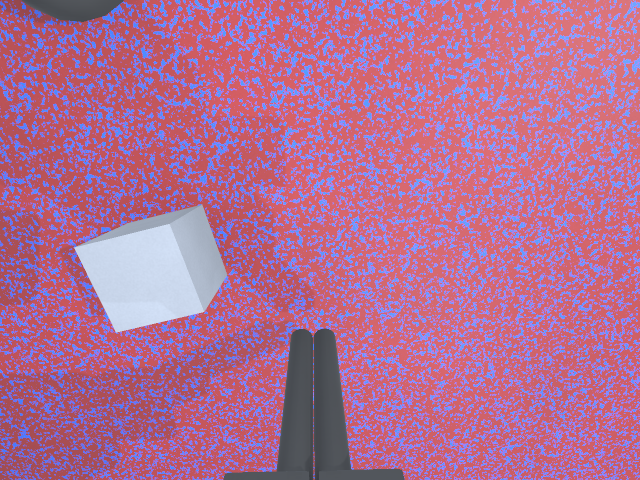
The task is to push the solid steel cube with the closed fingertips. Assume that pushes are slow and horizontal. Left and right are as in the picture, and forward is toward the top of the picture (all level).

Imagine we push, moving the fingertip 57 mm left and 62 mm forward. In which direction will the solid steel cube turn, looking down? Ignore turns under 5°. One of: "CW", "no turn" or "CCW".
CCW

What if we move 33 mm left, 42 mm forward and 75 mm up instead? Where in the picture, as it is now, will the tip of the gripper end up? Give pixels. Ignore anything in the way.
[92, 398]

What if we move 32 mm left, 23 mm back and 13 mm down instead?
[245, 367]

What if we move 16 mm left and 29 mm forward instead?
[271, 275]

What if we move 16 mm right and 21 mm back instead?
[349, 382]
